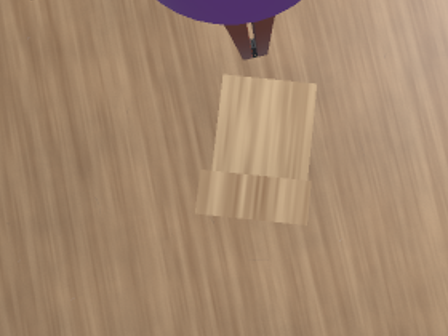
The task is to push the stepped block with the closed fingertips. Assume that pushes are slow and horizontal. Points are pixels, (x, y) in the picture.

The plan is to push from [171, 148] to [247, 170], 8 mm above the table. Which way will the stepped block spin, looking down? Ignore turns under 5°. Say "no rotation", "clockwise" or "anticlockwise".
no rotation
